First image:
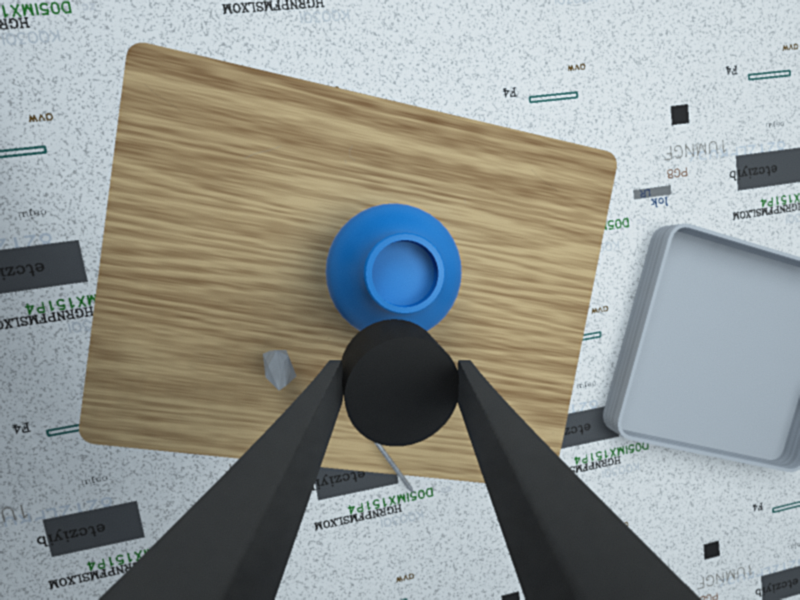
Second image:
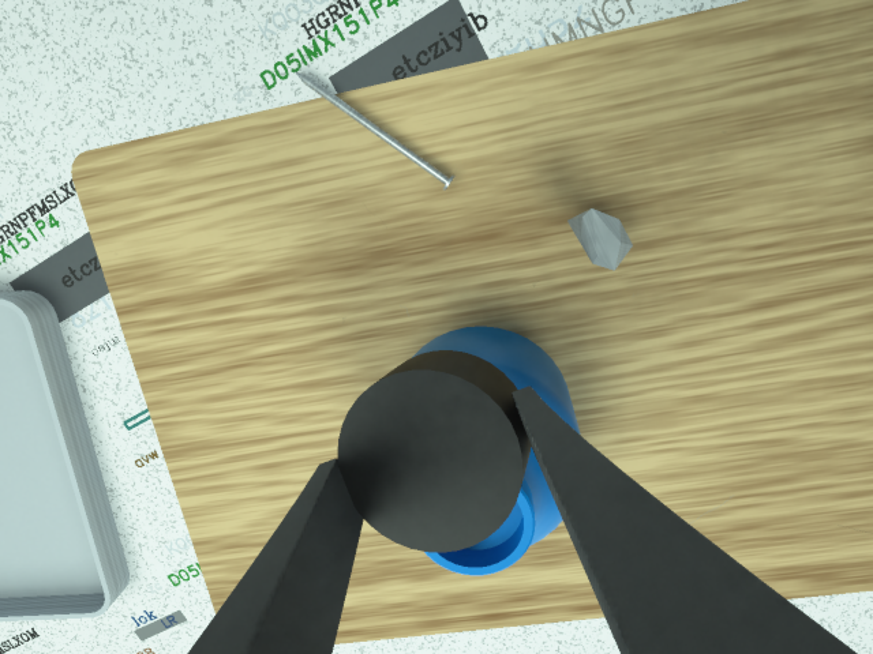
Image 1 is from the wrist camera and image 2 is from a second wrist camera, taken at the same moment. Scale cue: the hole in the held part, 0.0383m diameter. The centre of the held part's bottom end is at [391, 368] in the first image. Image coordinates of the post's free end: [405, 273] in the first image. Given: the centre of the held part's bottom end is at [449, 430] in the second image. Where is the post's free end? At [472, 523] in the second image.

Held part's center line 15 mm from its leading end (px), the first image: [399, 384]
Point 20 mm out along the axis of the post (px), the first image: [412, 274]
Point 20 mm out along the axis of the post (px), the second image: [469, 565]
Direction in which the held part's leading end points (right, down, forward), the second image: [0.23, -0.15, 0.96]
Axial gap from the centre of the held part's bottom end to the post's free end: 19.6 mm
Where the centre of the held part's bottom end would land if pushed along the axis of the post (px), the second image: [454, 401]
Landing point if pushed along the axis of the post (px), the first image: [386, 357]
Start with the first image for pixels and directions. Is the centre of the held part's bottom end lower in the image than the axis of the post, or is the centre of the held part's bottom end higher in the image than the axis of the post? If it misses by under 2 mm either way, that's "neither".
Lower
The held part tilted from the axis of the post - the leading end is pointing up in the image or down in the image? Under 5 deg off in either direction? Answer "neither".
Up
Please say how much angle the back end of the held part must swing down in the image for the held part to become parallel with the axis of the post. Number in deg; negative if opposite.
-9
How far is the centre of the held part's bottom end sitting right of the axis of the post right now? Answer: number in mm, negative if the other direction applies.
-8.6
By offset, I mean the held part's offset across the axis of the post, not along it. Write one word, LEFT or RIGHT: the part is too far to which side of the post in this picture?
LEFT
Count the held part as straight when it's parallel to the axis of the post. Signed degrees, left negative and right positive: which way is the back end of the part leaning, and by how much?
+5°
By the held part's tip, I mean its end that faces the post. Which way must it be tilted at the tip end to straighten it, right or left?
right
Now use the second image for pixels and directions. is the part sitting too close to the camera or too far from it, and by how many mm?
too close to the camera, 37.4 mm
